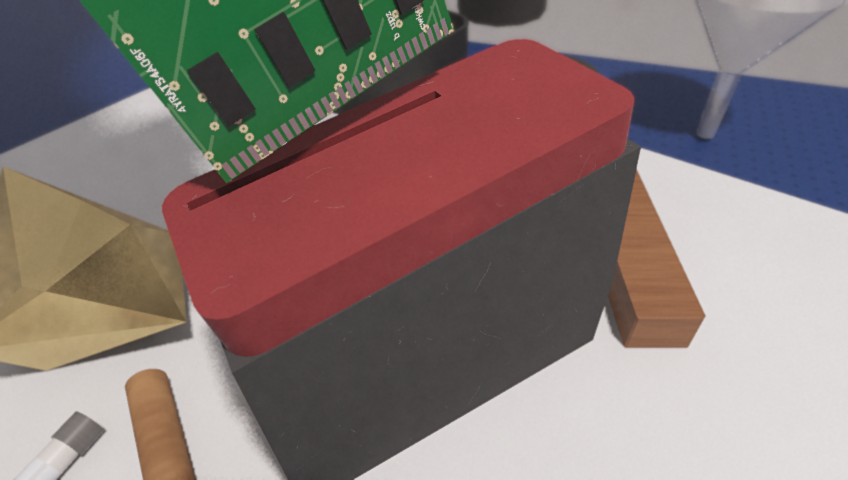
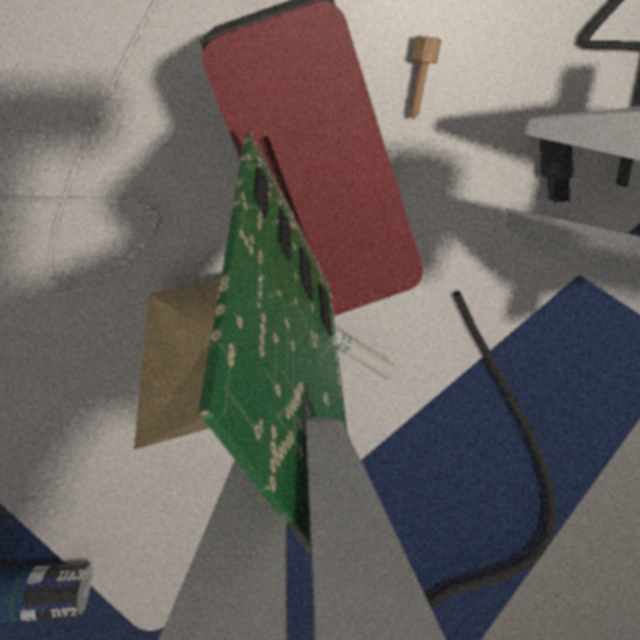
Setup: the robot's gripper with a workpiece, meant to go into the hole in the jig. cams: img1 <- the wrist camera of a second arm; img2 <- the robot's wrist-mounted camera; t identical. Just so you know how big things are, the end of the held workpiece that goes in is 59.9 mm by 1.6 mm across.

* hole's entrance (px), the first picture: x=321, y=146
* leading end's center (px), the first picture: x=345, y=102
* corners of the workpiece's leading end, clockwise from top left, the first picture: x=229, y=178, x=446, y=32, x=451, y=33, x=231, y=181
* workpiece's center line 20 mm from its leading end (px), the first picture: x=299, y=13
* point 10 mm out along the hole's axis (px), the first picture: x=308, y=107
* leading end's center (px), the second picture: x=291, y=215
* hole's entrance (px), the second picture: x=296, y=225
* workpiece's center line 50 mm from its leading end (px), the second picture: x=295, y=398
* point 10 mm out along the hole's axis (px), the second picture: x=299, y=243
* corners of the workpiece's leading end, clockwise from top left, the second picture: x=246, y=136, x=252, y=134, x=329, y=283, x=324, y=285
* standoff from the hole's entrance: 8 mm
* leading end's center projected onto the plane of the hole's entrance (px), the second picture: x=289, y=202
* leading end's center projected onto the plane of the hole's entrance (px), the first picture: x=354, y=132

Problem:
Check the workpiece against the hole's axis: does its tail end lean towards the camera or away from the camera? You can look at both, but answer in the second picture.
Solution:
away

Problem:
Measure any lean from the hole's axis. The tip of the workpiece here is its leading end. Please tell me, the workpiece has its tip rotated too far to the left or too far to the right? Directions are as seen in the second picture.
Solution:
Too far to the right.

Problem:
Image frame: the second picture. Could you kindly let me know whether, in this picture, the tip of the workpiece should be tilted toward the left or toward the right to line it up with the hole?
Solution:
The tip should be tilted toward the left.

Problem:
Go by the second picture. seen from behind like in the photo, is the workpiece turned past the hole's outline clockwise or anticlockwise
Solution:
anticlockwise

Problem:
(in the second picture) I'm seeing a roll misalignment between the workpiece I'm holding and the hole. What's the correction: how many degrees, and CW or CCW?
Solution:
4° CW

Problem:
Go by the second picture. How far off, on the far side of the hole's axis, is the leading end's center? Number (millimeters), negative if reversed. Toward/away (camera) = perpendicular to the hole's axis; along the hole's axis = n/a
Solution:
-8

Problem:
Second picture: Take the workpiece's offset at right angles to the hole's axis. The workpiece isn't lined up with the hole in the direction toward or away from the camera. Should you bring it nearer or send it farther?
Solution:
Farther

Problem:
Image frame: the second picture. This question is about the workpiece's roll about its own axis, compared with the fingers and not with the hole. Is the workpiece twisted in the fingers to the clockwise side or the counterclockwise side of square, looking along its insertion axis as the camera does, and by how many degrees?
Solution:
the counterclockwise side, 22 degrees

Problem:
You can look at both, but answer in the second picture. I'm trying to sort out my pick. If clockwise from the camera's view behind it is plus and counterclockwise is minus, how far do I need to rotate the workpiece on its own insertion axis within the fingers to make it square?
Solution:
22°

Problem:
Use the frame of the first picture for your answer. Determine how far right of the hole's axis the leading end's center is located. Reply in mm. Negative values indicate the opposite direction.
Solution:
+8

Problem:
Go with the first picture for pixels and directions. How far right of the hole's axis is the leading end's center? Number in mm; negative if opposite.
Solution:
+8

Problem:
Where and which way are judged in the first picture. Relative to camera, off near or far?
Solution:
Far
